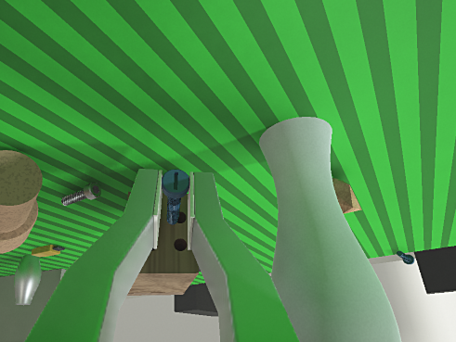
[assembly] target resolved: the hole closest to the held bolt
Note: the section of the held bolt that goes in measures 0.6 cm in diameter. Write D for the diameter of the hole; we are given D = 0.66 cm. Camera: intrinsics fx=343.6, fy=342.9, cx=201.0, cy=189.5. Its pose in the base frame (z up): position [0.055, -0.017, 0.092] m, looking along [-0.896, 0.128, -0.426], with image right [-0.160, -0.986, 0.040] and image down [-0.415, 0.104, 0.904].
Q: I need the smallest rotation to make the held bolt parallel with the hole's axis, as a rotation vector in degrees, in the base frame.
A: [0, 0, -3]
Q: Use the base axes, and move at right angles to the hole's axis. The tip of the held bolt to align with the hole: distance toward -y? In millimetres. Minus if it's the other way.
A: +3.7
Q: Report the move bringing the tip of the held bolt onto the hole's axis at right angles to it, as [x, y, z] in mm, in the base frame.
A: [-1.3, -3.7, -1.4]
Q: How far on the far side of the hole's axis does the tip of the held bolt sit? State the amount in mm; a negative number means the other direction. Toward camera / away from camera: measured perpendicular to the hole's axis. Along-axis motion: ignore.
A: -2.4
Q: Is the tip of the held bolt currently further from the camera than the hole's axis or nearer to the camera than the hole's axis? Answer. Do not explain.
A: Nearer
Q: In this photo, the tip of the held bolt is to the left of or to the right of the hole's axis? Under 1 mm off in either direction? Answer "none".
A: Left
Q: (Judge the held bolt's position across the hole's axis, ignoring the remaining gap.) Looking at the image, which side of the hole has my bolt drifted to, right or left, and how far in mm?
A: Left, 3.4 mm
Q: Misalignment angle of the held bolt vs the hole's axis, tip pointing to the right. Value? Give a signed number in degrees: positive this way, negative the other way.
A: +3
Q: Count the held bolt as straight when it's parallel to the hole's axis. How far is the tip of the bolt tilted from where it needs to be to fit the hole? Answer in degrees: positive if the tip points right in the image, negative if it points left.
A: +3°
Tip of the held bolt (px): (172, 219)
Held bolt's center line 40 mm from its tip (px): (175, 185)
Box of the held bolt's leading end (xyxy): [166, 214, 178, 224]
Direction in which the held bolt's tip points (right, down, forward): [-0.11, 0.42, 0.90]
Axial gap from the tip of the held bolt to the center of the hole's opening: 0.3 mm
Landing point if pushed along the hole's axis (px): (172, 219)
